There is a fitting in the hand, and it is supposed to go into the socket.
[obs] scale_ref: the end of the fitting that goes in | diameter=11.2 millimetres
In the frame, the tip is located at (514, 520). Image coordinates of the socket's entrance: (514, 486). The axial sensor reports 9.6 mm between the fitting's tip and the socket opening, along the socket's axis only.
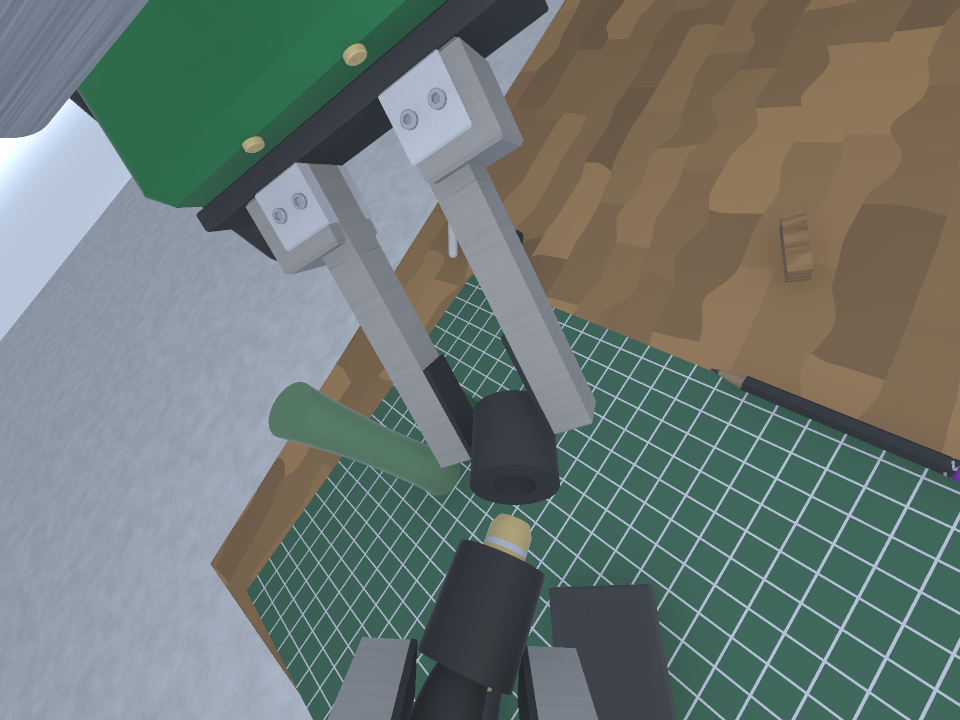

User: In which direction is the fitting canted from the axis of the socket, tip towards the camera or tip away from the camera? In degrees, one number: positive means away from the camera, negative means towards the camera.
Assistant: -8
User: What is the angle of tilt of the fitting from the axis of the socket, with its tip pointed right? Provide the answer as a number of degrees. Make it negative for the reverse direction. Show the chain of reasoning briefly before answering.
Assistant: Tip at (514, 520)
30 mm back along its center line: (471, 646)
If it were straight, that would be at (517, 656)
The difference has a component of 46.7 px left
At about 4.46 px/mm, that's 46.7 / 4.46 = 10.5 mm
Its rear end leans asin(10.5 / 30) = 20° that way, so its tip points right
So: 20
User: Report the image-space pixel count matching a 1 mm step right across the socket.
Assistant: 3.6
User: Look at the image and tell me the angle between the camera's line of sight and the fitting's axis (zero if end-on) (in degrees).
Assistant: 77 degrees
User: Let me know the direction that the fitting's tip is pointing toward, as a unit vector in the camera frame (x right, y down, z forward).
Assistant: [0.37, -0.79, 0.49]
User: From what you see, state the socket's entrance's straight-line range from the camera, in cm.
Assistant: 12.8 cm
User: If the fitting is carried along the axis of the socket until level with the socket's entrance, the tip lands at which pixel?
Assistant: (513, 486)
